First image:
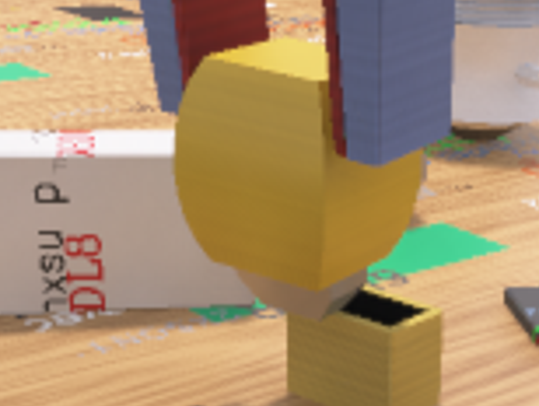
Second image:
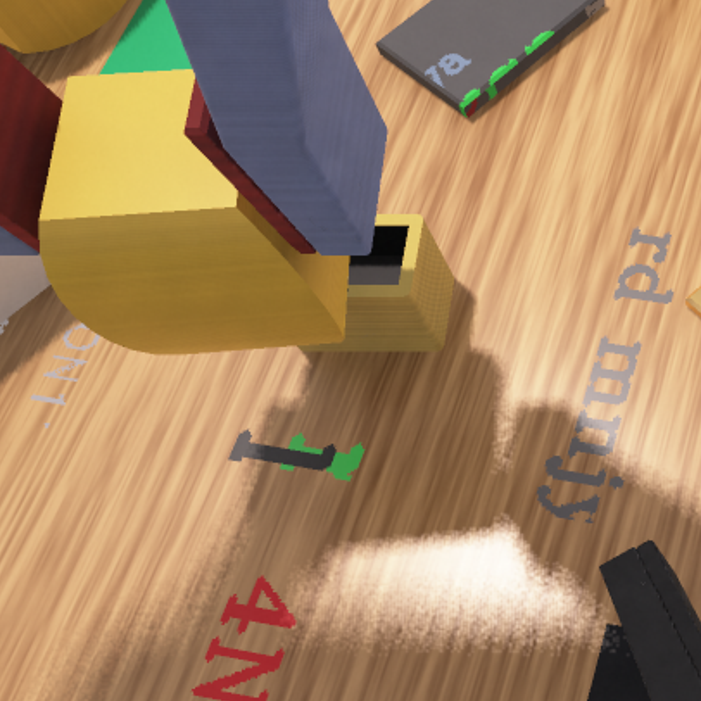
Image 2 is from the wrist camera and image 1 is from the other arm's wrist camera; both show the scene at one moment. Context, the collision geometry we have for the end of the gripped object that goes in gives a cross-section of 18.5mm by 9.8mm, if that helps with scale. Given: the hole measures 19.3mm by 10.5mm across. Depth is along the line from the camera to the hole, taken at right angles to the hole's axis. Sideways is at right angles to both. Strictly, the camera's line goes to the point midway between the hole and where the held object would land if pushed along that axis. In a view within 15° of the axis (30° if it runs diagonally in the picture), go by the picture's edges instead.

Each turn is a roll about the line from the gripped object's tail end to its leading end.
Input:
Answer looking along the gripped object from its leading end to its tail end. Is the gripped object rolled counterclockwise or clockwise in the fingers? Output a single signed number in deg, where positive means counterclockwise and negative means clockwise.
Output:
-6
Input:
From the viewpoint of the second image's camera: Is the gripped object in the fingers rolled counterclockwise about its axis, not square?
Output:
yes
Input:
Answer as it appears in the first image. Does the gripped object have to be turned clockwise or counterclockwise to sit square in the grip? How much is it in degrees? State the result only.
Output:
clockwise, 6°
